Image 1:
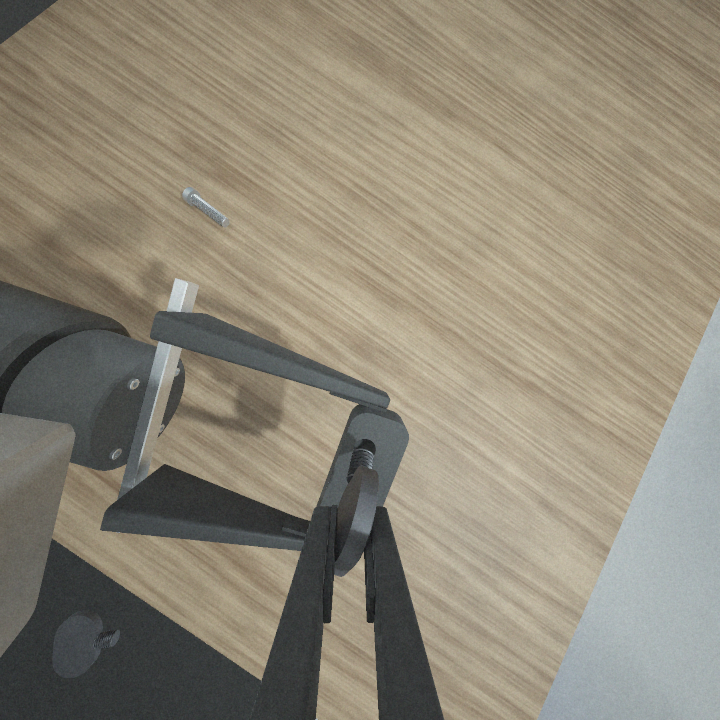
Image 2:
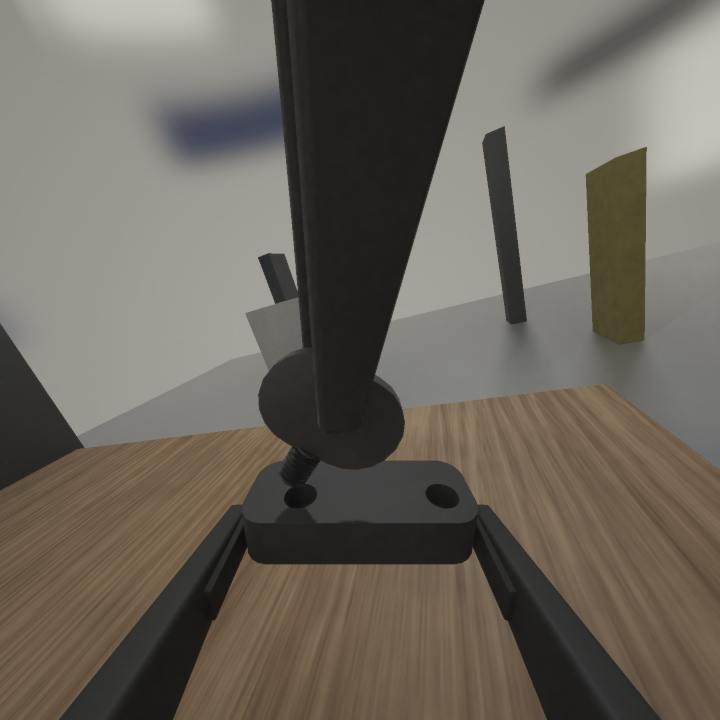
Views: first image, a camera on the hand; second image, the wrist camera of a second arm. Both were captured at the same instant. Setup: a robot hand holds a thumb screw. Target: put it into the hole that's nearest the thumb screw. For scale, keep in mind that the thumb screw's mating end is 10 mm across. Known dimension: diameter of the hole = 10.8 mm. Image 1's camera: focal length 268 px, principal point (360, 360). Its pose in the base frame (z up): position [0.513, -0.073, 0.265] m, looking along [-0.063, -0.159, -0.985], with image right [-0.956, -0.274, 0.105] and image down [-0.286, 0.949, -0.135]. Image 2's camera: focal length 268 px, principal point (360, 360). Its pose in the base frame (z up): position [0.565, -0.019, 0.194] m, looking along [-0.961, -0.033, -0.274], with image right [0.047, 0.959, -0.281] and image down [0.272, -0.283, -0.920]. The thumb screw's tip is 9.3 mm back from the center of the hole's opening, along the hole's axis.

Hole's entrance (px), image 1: (364, 449)
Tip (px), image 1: (363, 454)
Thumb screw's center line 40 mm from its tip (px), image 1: (342, 562)
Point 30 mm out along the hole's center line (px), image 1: (368, 488)
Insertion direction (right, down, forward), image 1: [-0.02, -0.14, 0.99]
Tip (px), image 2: (292, 475)
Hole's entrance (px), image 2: (300, 495)
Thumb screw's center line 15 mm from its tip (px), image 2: (314, 440)
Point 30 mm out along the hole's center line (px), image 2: (294, 413)
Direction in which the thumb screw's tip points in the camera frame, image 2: [-0.51, 0.82, 0.26]
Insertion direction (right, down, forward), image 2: [0.00, 0.96, 0.27]
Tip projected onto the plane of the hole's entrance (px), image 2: (294, 499)
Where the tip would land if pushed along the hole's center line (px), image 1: (362, 445)

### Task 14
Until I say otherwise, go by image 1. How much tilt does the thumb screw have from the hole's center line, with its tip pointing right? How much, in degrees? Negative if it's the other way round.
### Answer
14

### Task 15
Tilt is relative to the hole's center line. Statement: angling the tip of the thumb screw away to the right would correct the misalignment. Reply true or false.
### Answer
false

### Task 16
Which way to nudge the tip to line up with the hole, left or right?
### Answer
Right

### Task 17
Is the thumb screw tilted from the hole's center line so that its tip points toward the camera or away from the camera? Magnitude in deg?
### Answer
Toward, 28°

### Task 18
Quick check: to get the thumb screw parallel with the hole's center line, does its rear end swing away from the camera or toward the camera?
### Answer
Toward

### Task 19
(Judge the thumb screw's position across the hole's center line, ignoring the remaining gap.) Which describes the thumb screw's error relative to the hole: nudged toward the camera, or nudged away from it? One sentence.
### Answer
It's nudged toward the camera.

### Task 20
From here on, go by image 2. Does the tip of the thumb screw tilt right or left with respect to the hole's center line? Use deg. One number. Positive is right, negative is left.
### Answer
-29

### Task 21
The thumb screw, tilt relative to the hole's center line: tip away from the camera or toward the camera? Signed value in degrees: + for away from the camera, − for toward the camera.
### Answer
11
